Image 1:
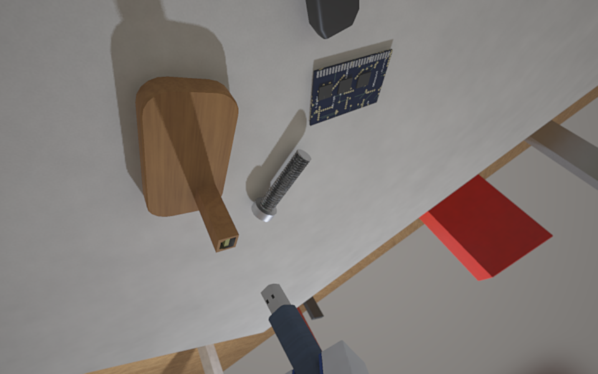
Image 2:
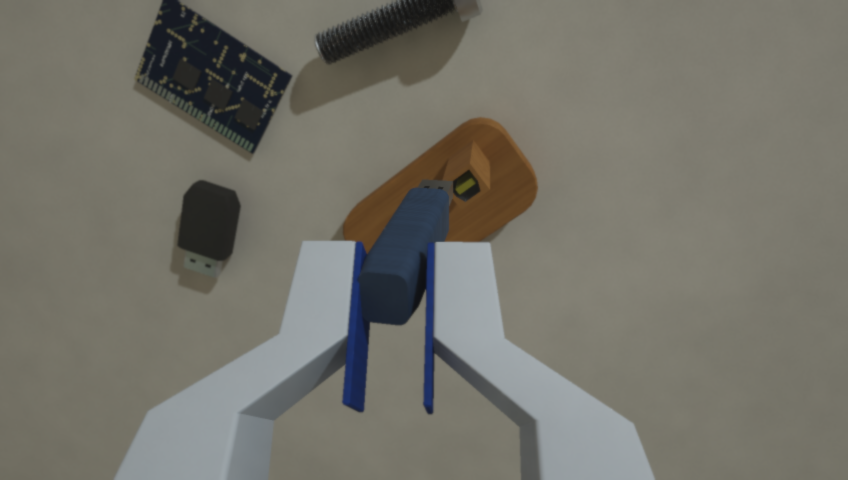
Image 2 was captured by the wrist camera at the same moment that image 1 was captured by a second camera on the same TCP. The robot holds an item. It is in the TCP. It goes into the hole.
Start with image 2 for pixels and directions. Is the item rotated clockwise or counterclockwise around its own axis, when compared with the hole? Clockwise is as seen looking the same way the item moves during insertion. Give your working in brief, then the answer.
Across its leading end, its midline runs from (422, 192) to (453, 194)
Matched to the hole, that would run from (426, 201) to (449, 184)
So it's rolled about 38° clockwise
=> clockwise

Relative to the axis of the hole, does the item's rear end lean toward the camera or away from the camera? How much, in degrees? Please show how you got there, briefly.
If it were straight, the item would be seen about 18° from end-on
It's seen about 24° from end-on
Its rear end leans 24 - 18 = 6° away from the camera, so its leading end points toward the camera
=> away, 6°

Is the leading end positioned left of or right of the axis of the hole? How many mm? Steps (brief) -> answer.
Leading end at (437, 193), hole at (465, 187)
Gap along the axis ≈ 29.5 mm
Pushed straight in, it lands at (446, 165)
Its miss has a component of 23.2 px left
Scale that way ≈ 3.19 px/mm
Offset = 23.2 / 3.19 = 7.3 mm
=> left, 7.3 mm

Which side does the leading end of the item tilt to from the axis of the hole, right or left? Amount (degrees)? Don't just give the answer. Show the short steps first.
Leading end at (437, 193)
50 mm back along its center line: (385, 296)
If it were straight, that would be at (411, 280)
The difference has a component of 23.3 px left
At about 5.79 px/mm, that's 23.3 / 5.79 = 4.0 mm
Its rear end leans asin(4.0 / 50) = 5° that way, so its leading end points right
=> right, 5°

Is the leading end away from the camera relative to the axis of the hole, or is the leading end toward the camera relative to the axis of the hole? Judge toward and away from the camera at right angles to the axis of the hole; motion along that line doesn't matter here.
toward

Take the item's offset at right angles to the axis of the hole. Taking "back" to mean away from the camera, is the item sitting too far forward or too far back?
too far forward
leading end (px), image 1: (268, 288)
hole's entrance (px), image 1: (227, 243)
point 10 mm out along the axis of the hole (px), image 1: (234, 260)
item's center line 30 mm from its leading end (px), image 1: (303, 350)
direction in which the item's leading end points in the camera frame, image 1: [-0.53, -0.62, 0.58]
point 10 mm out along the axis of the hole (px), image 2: (464, 196)
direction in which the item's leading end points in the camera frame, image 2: [0.21, -0.44, 0.87]
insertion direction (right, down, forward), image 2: [0.11, -0.38, 0.92]
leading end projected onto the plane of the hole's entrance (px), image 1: (244, 238)
